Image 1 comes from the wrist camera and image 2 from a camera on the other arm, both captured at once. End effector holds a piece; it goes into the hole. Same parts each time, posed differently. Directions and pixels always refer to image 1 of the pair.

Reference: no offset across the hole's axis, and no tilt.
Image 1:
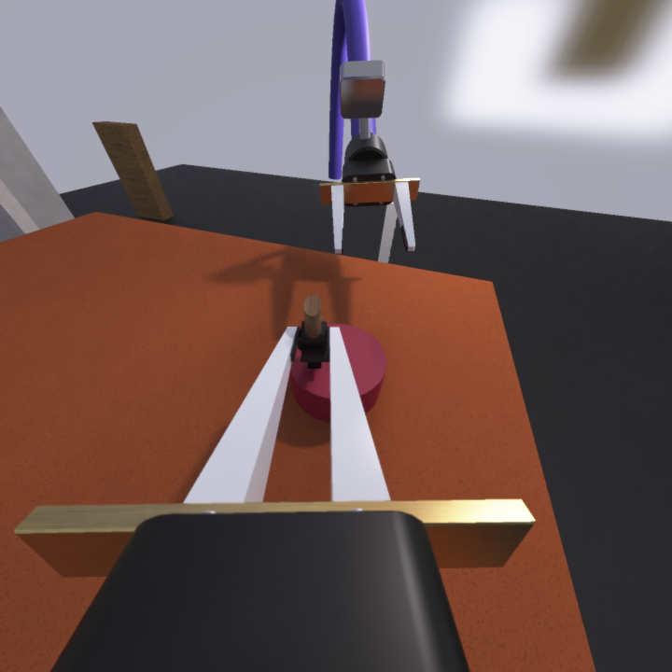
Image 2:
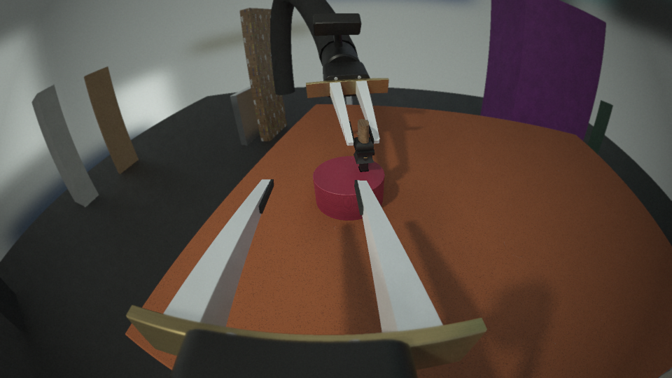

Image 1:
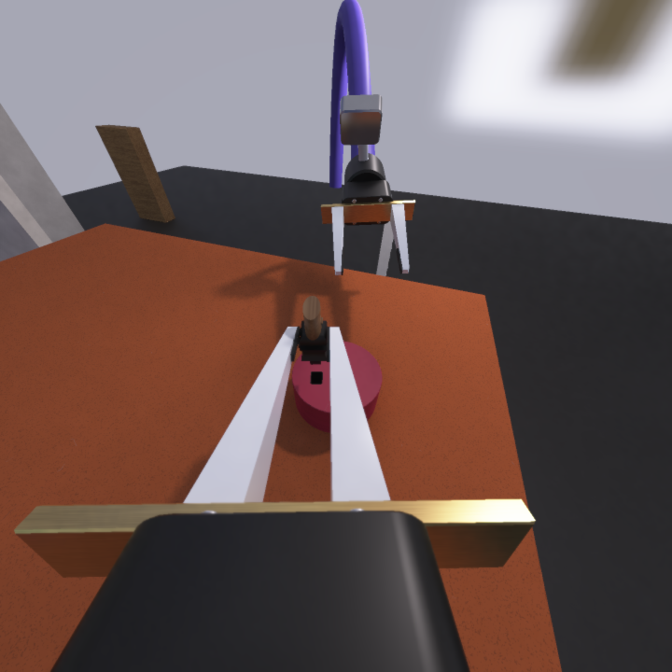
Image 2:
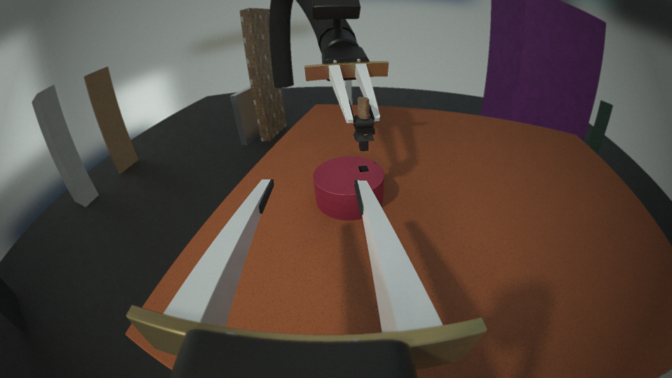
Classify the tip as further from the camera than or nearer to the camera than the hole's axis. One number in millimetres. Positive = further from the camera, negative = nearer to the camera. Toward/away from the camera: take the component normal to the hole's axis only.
0.1

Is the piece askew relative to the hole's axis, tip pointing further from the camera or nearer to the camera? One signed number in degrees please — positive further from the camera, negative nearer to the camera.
5

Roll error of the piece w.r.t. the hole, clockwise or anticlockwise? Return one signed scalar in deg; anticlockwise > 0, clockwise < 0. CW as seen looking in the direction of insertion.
0

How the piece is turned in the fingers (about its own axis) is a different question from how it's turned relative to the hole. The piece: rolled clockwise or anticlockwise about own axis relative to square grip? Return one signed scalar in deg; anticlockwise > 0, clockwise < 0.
0

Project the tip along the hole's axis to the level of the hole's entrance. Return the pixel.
[316, 377]

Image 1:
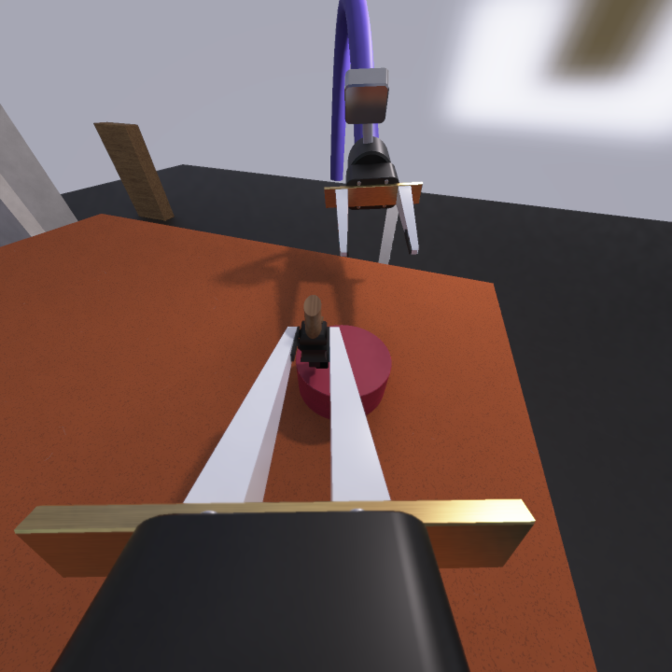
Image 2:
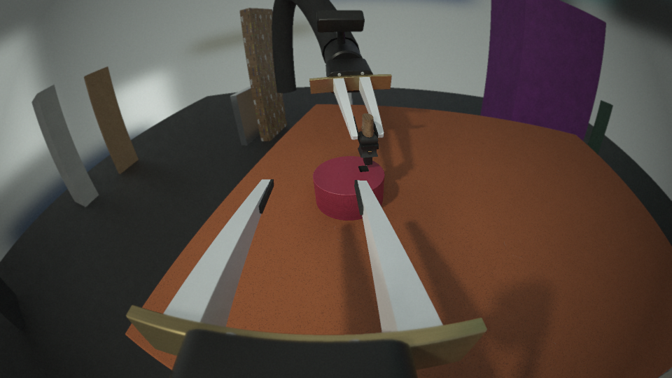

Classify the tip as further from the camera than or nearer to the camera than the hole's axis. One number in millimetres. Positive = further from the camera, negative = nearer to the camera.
-3.8

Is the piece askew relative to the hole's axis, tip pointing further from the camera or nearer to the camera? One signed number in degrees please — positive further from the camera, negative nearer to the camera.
0

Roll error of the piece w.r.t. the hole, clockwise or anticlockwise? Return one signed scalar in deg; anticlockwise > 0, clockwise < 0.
0

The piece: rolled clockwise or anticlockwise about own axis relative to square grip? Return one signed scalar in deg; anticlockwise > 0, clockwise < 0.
0

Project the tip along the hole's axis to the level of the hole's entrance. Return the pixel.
[315, 365]

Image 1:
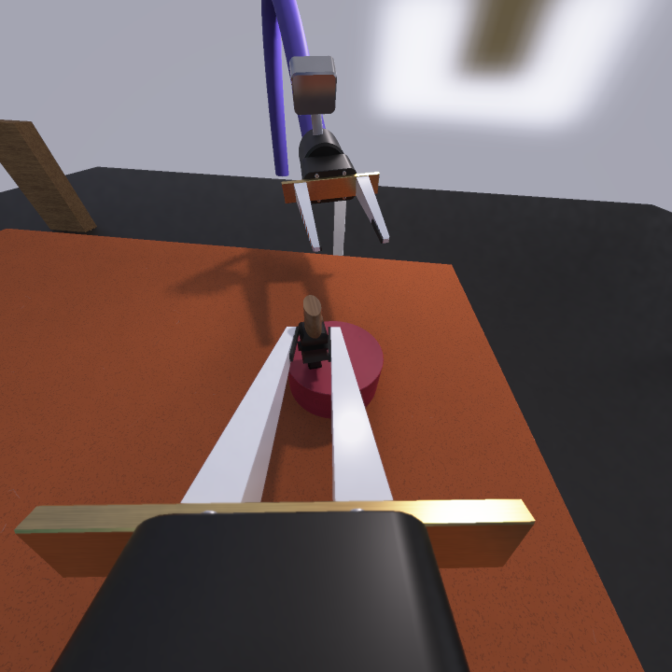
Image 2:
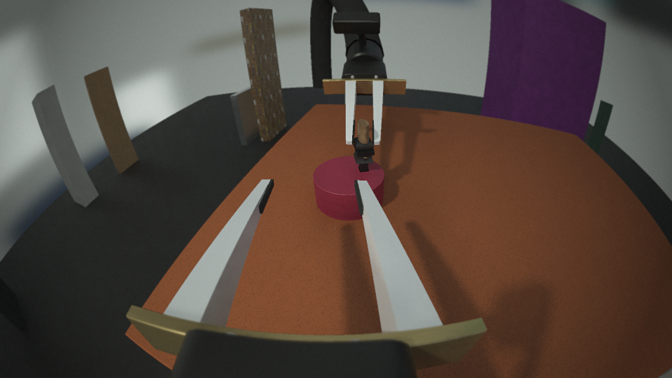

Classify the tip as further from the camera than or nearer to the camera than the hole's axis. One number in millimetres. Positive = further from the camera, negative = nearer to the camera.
0.0

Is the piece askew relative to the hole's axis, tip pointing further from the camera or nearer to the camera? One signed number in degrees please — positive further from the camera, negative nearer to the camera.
0

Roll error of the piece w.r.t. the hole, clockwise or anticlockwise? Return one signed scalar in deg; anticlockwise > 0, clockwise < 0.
0

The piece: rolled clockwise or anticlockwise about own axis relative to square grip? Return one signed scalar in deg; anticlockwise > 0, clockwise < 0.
12

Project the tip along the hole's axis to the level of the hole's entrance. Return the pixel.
[314, 361]

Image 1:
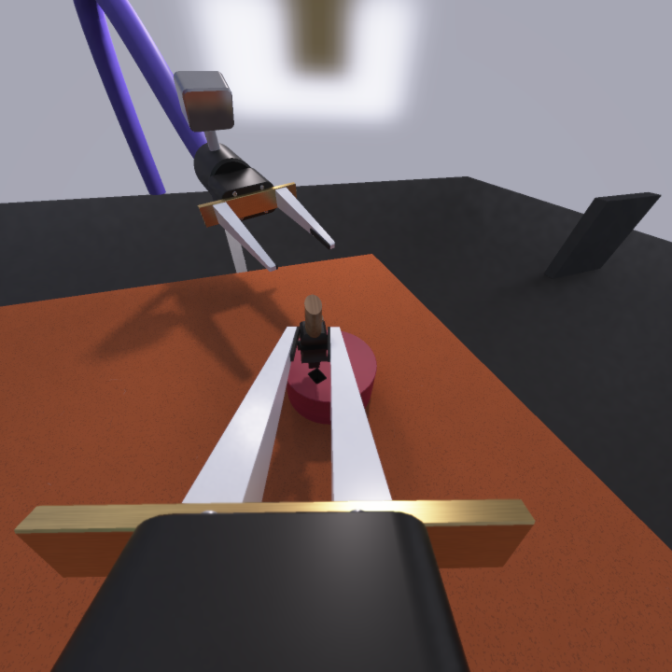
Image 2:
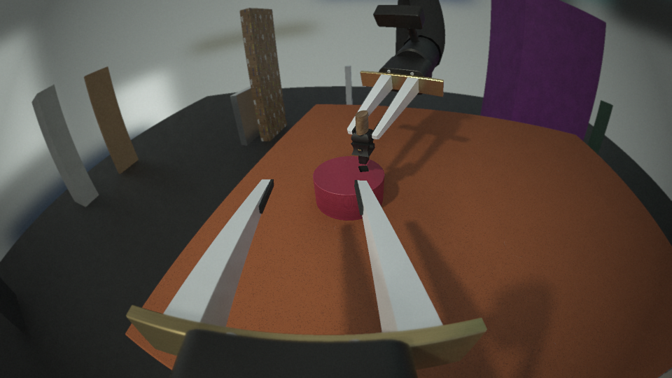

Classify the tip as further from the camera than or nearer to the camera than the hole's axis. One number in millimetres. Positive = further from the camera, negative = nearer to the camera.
3.9

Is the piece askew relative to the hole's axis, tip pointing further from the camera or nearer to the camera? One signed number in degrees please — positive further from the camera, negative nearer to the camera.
-2

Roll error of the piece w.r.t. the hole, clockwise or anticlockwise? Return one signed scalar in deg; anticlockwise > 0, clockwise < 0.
-30

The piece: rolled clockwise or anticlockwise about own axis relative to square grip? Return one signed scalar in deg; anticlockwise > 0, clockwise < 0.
8

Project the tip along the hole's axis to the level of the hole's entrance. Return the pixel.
[314, 372]
